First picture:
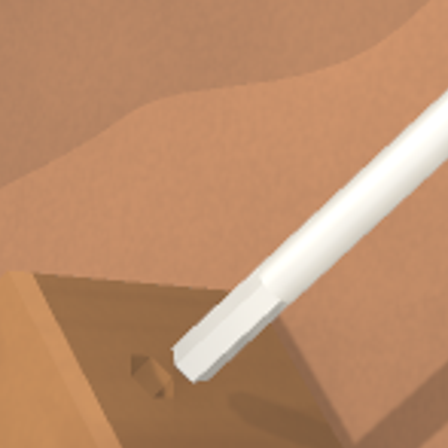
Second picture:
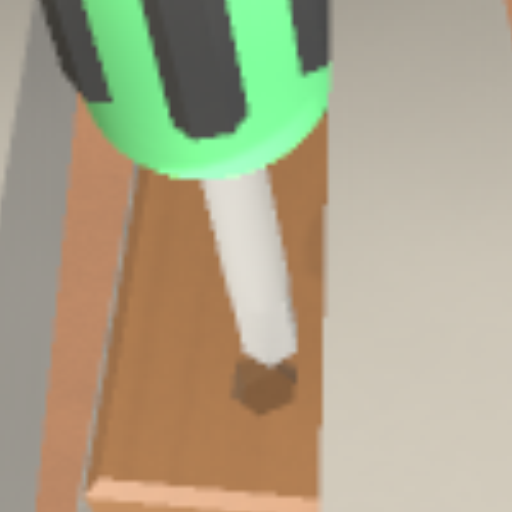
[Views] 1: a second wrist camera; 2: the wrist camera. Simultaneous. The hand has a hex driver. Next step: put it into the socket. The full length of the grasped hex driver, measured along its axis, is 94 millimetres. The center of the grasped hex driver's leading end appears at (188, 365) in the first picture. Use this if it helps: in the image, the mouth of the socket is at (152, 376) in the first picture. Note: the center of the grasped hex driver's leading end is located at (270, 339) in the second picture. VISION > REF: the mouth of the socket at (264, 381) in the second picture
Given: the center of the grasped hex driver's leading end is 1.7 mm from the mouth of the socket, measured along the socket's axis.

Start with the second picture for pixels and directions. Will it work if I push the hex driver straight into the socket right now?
Not yet. Swing the hex driver's rear end 2.4° to the left, pivoting on its tip. Turn it 7.2° clockwise, as seen from its rear end. Shift the hex driver 1 mm to the left and 2 mm toward the viewer. Then push it straight in.
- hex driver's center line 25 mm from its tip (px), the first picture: (415, 153)
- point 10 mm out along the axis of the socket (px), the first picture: (239, 287)
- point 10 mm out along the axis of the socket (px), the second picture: (244, 327)
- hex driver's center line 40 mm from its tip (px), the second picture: (214, 86)
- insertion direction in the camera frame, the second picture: [0.09, 0.44, 0.89]
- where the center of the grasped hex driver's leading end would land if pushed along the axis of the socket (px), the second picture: (273, 348)
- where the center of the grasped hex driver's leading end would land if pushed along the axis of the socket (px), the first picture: (173, 380)
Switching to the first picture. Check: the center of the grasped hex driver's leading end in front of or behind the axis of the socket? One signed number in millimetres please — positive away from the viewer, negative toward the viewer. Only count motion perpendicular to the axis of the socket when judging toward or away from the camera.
2
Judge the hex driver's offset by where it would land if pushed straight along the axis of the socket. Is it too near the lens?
No
